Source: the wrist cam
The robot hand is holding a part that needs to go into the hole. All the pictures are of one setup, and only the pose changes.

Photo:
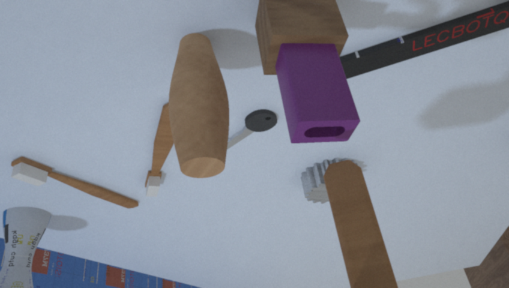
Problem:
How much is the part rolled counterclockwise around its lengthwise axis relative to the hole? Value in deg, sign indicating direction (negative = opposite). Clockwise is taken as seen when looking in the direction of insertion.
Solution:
22
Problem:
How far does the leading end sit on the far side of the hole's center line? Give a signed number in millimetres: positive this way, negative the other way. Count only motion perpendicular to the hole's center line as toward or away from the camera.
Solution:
1.0
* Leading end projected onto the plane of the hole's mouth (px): (330, 131)
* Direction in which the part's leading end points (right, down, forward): [-0.13, -0.85, 0.51]

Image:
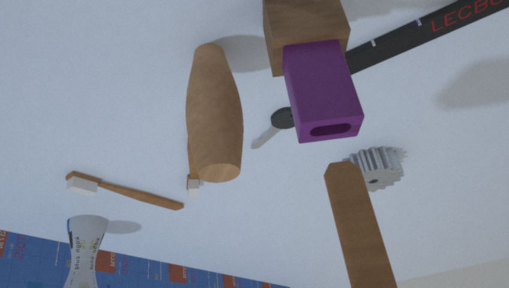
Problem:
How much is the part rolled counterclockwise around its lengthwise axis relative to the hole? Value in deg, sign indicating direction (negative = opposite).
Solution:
0
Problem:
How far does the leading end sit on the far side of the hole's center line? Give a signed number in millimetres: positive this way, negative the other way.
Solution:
0.0
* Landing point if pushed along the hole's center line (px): (330, 129)
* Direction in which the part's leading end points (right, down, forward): [-0.13, -0.85, 0.51]

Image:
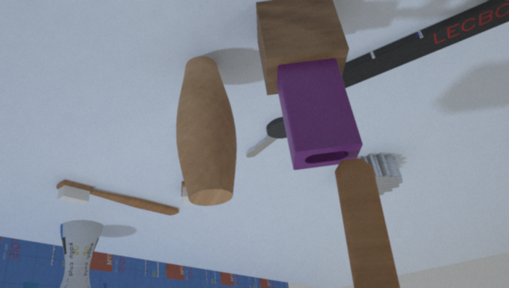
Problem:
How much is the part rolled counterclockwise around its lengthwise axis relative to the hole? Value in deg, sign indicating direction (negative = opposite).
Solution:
0
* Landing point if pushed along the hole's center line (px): (350, 153)
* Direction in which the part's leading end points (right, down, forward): [-0.04, -0.87, 0.49]

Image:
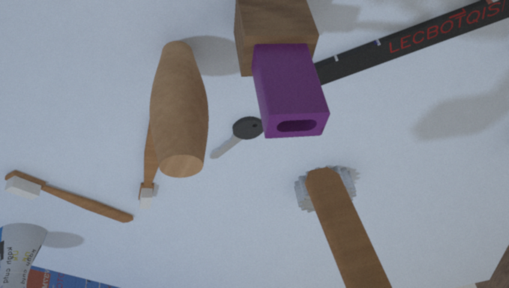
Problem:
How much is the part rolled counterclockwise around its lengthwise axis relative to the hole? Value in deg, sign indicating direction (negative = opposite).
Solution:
1
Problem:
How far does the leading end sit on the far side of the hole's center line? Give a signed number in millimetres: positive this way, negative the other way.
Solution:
3.3
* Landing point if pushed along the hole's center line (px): (306, 128)
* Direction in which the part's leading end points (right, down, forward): [-0.27, -0.80, 0.54]

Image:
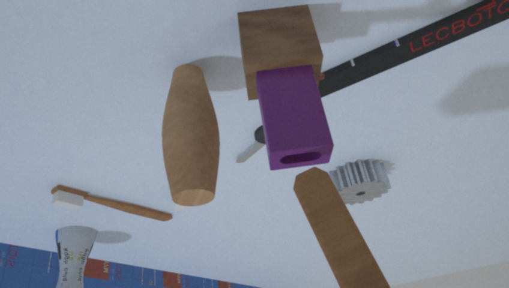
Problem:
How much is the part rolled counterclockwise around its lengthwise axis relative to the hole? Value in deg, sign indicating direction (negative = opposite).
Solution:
14
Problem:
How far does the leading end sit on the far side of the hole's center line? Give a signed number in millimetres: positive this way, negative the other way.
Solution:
-4.7
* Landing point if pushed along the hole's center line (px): (301, 152)
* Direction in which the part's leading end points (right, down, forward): [-0.35, -0.79, 0.50]

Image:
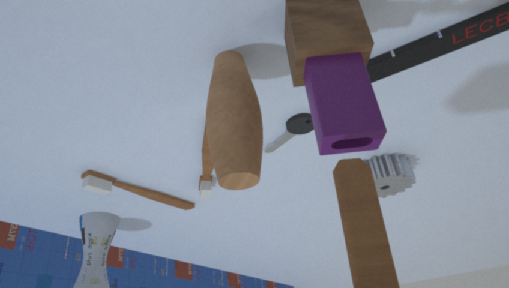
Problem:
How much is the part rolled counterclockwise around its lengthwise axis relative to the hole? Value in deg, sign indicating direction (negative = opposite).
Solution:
0
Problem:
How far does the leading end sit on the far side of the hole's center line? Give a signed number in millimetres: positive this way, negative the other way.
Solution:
-7.4
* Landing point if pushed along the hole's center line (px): (343, 136)
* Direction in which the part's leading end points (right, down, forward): [-0.06, -0.87, 0.49]

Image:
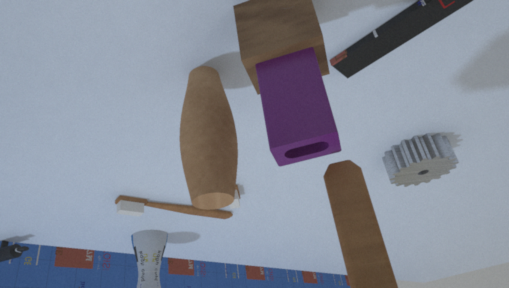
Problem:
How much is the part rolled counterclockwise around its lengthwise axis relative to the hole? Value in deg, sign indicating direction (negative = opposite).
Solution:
-2
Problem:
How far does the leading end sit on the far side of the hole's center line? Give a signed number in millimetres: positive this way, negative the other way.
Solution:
8.0
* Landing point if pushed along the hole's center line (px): (336, 153)
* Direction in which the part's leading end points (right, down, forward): [-0.13, -0.85, 0.51]
